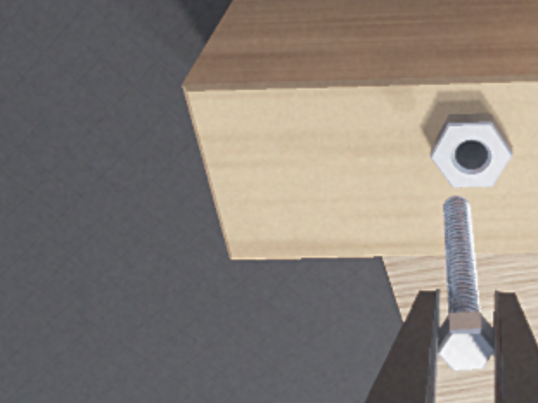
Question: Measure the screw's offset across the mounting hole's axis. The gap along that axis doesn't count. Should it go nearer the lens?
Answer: Yes
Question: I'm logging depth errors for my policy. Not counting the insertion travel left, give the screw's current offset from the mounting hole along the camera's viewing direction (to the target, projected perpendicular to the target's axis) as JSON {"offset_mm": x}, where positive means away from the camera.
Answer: {"offset_mm": 3.4}
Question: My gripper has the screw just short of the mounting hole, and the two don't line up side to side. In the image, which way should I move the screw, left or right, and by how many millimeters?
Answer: Right, 2.5 mm
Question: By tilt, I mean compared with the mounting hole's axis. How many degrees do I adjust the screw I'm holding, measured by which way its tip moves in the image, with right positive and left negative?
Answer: 4°
